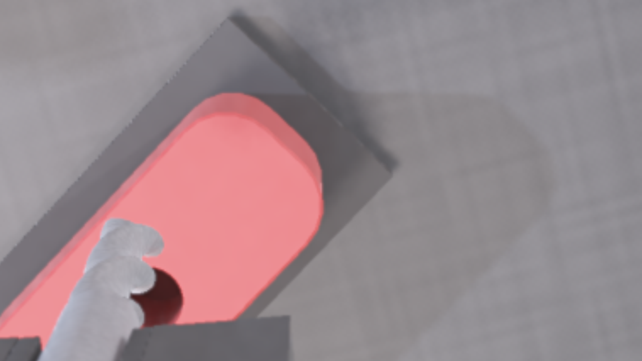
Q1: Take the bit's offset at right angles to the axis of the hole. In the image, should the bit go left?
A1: Yes

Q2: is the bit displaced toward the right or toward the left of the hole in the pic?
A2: toward the right

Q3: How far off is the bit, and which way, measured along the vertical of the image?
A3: 15.0 mm toward the top

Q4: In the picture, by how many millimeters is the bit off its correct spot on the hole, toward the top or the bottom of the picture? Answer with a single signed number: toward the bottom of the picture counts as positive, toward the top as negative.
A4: -15.0 mm

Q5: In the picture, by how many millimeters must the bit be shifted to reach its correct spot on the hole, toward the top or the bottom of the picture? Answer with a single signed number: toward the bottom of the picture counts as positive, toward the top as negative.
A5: +15.0 mm
